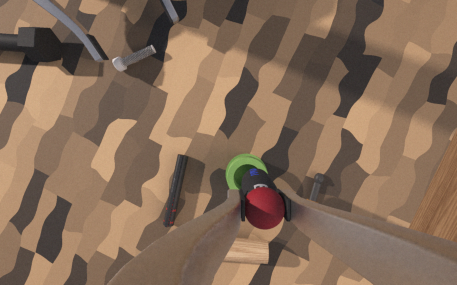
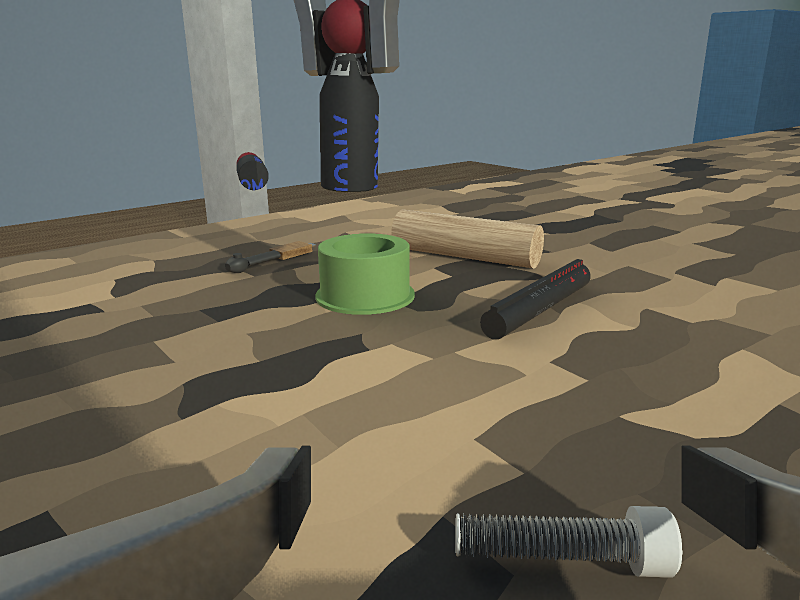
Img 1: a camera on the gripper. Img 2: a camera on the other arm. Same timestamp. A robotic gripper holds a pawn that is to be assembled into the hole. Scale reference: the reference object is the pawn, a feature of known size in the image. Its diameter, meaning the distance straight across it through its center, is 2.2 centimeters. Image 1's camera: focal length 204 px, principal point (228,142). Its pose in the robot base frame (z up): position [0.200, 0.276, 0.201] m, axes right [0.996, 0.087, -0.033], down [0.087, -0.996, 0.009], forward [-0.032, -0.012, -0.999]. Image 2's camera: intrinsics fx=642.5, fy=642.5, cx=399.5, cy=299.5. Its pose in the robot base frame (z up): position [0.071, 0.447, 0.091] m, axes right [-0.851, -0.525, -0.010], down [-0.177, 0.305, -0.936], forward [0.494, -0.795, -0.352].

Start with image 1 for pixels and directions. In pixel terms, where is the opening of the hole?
(247,178)

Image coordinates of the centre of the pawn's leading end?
(256,182)

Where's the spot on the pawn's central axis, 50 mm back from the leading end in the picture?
(262,203)

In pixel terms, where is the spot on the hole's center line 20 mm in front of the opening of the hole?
(249,182)

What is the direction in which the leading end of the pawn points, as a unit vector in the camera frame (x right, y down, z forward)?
[0.07, -0.02, 1.00]

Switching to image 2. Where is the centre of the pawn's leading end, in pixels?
(349,186)

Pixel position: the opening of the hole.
(363,244)

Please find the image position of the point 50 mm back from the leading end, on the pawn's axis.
(349,48)

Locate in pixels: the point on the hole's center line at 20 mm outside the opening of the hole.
(362,195)

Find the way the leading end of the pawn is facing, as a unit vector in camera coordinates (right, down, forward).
[-0.03, 0.93, 0.36]

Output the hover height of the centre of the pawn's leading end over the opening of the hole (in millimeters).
23 mm

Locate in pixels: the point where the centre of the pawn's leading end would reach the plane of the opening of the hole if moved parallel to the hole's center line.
(351,244)

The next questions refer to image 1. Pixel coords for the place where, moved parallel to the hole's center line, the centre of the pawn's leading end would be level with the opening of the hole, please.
(253,177)

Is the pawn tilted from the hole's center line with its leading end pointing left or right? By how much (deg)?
Right, 2°

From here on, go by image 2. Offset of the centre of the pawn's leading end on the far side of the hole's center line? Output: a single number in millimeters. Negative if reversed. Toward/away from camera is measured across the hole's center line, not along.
2

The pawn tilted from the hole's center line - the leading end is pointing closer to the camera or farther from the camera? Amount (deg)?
Farther, 1°
